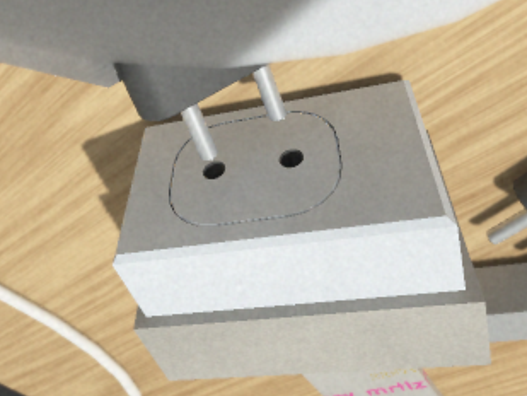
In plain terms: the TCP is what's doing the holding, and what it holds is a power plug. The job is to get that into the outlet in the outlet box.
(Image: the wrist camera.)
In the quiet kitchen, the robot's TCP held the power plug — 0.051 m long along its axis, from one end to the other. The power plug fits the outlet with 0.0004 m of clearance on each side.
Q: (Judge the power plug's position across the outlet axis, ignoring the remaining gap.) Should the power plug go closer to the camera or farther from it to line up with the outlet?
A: Closer
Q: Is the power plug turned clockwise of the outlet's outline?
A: No.
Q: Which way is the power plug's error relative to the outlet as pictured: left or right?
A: Right
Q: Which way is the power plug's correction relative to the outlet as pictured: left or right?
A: Left
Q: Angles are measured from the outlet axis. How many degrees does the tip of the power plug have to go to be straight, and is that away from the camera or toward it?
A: 8°, away from the camera
